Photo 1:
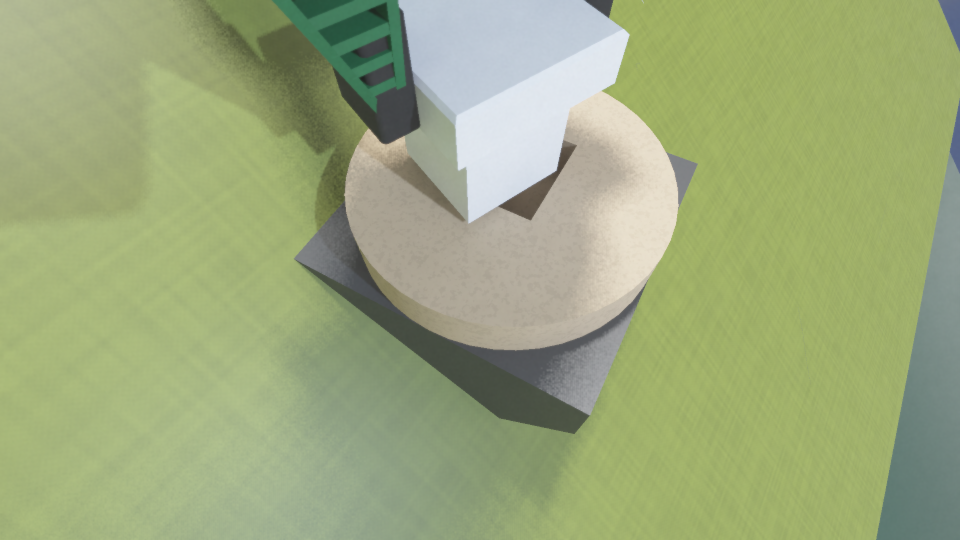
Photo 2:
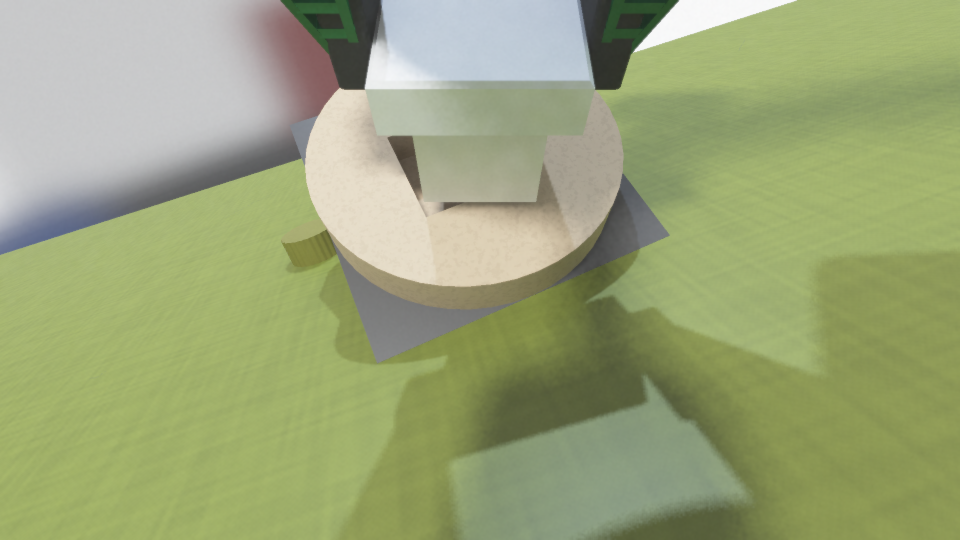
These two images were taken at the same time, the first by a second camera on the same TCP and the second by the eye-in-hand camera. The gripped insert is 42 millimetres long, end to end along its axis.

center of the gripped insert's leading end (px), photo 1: (481, 161)
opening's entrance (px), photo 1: (505, 161)
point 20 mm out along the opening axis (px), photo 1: (509, 102)
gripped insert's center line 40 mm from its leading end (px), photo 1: (481, 23)
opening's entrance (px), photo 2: (456, 157)
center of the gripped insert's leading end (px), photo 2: (479, 159)
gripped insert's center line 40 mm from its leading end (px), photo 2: (479, 21)
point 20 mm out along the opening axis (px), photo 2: (451, 101)
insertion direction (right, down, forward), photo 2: [0.01, 0.45, 0.89]
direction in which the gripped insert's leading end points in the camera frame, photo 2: [0.00, 0.48, 0.88]
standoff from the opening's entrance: 1.9 mm
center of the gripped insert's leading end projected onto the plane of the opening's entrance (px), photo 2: (480, 163)
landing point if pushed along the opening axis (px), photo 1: (481, 166)
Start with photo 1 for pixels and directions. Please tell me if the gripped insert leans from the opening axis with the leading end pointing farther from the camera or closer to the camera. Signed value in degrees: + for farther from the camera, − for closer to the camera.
1.7
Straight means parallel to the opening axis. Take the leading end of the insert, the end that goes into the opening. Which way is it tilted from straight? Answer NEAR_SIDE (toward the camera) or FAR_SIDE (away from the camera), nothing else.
FAR_SIDE
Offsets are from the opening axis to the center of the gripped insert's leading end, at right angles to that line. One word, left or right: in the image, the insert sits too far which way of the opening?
left
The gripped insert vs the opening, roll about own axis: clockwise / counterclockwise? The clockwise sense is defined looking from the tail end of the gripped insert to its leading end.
clockwise
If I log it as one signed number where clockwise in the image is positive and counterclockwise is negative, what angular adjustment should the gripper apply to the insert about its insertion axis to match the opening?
-24.7°
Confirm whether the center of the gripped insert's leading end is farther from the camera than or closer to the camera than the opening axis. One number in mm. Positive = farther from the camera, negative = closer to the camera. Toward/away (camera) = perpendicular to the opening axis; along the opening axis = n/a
-2.2
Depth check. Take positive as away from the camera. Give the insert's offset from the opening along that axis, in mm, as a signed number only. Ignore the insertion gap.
-2.2
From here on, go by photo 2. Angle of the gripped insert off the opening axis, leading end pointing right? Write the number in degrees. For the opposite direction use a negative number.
-0.8
